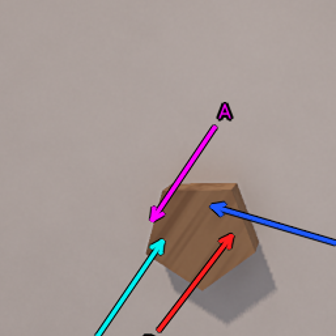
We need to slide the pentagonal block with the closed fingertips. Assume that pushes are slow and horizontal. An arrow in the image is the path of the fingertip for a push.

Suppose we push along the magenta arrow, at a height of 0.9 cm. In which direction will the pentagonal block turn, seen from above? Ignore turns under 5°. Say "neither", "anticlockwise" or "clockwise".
anticlockwise
